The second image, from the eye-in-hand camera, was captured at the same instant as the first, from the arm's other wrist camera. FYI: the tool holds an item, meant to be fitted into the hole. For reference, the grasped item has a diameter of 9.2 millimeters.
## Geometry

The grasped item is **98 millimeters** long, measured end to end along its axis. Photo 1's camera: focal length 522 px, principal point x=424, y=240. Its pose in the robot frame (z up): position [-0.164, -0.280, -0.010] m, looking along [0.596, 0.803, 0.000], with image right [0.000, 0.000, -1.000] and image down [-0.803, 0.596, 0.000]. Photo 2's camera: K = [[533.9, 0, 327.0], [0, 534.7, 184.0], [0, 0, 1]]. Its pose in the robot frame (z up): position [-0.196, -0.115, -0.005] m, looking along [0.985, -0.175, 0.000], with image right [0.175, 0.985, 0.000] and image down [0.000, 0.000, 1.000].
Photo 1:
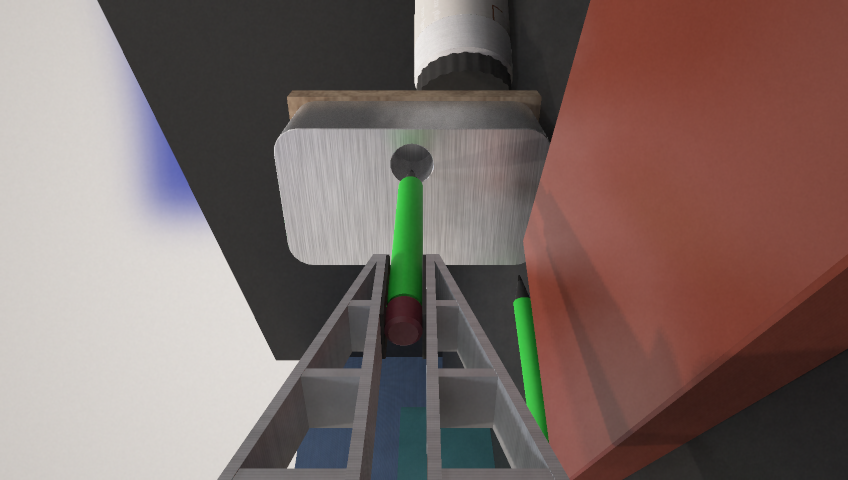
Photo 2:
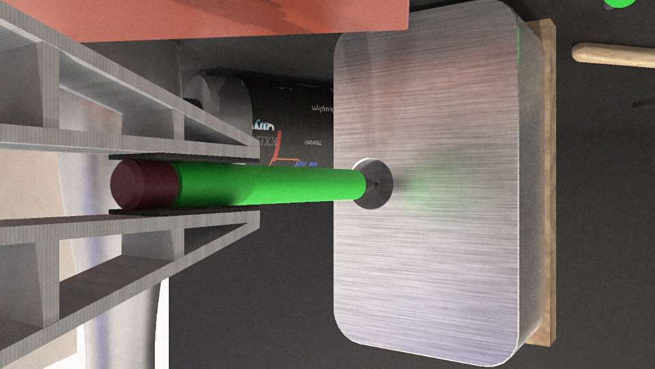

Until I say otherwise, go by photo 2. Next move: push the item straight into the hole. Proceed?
Yes. It's lined up and straight, so guide it straight in.
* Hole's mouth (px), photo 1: x=412, y=164
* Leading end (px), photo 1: x=411, y=170
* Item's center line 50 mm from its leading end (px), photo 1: x=408, y=233
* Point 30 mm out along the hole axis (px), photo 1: x=410, y=198
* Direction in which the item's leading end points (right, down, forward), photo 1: [0.00, -0.51, 0.86]
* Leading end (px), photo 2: x=376, y=184
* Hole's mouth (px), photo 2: x=370, y=183
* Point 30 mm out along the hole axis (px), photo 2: x=320, y=183
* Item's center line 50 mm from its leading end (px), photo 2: x=285, y=184
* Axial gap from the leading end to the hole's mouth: 0.2 mm
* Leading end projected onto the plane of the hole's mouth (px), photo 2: x=377, y=184
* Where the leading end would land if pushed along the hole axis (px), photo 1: x=411, y=170
